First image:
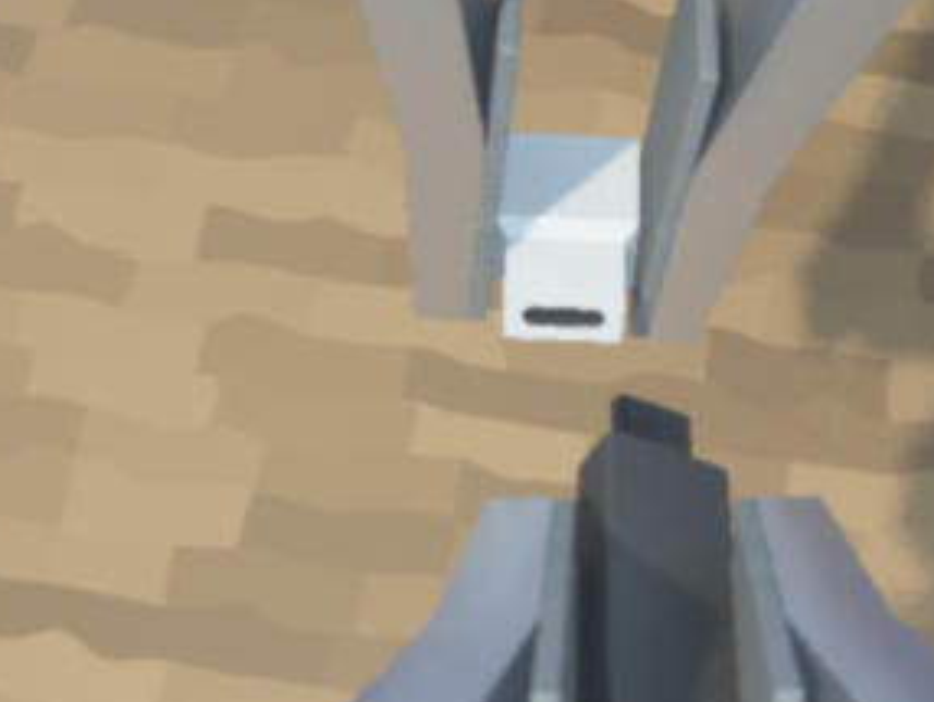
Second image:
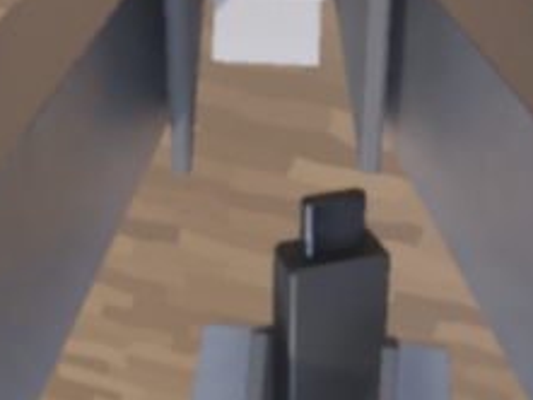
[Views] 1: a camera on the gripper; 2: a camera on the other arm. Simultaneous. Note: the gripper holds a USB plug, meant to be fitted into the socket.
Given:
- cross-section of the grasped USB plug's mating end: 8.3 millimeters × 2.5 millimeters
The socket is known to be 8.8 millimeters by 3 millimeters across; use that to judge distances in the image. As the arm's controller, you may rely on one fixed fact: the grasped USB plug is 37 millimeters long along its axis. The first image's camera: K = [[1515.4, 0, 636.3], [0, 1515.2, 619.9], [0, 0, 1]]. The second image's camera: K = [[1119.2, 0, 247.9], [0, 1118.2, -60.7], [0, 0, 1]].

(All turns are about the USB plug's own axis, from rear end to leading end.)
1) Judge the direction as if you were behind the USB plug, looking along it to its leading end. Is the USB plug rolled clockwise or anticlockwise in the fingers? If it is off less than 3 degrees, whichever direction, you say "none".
Clockwise
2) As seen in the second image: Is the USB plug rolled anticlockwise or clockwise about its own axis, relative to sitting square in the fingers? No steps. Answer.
Anticlockwise
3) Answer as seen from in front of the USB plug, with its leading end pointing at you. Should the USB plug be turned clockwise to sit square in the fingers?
Yes
